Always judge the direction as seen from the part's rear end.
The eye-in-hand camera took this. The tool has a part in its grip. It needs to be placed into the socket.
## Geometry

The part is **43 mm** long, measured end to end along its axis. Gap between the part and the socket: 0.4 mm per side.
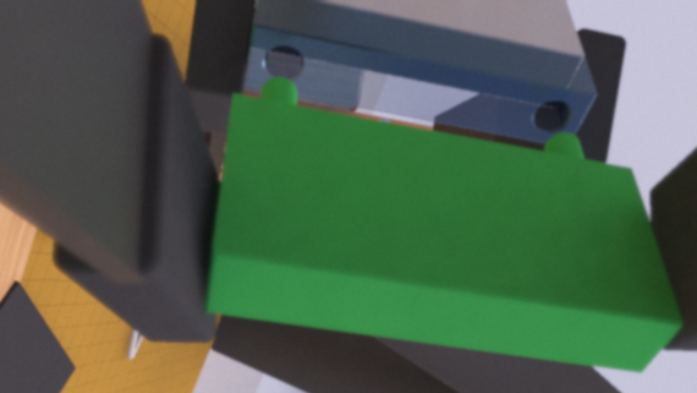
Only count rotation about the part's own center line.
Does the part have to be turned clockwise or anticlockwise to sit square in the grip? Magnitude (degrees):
12° anticlockwise
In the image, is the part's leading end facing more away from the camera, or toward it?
Away
